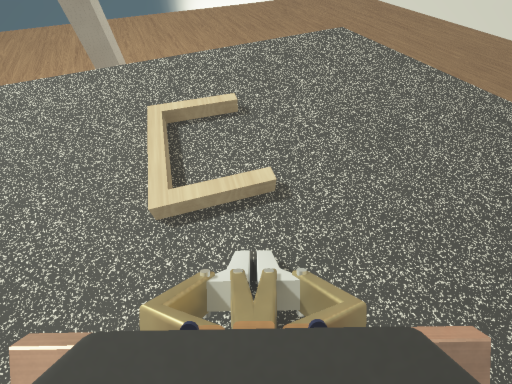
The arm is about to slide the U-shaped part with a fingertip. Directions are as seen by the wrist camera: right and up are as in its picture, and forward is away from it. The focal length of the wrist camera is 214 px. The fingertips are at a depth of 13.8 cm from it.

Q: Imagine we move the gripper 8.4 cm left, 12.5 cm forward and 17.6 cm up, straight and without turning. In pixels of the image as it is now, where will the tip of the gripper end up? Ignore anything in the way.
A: (186, 85)

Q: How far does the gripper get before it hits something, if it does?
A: About 4.6 cm

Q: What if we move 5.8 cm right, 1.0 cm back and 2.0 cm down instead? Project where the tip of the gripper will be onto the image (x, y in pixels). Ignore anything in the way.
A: (349, 299)

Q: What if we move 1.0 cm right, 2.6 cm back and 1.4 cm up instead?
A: (271, 251)

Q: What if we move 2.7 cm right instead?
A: (294, 260)

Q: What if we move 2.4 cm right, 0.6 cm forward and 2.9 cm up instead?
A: (289, 214)

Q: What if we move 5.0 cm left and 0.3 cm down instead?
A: (176, 264)
